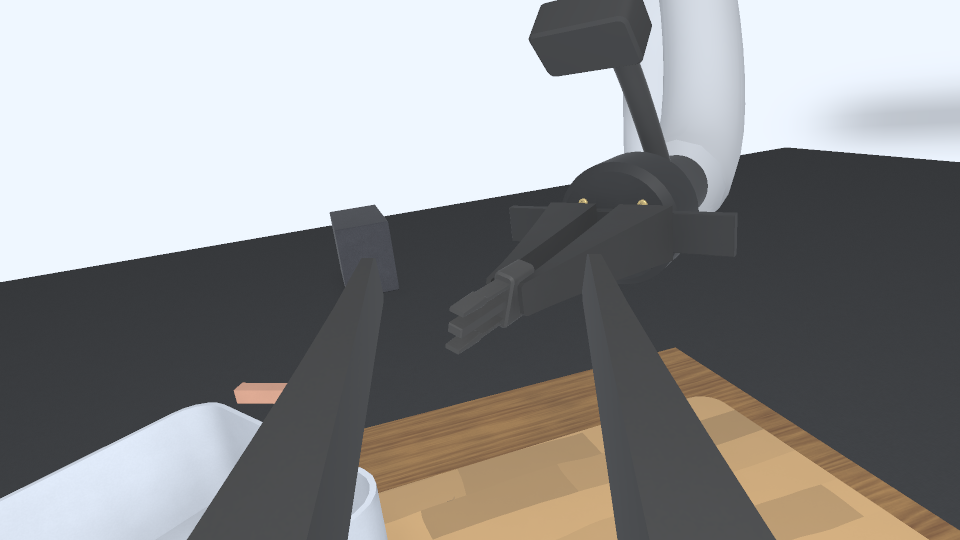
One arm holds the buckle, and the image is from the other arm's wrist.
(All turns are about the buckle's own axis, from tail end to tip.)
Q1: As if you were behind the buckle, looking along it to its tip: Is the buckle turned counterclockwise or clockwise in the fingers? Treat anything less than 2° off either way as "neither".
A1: Counterclockwise
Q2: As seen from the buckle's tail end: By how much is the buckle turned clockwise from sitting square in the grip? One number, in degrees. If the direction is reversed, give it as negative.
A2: -17
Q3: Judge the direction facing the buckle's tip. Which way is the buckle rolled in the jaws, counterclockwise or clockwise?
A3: Clockwise
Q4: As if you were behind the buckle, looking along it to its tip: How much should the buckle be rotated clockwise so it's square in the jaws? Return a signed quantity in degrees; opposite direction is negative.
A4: +17
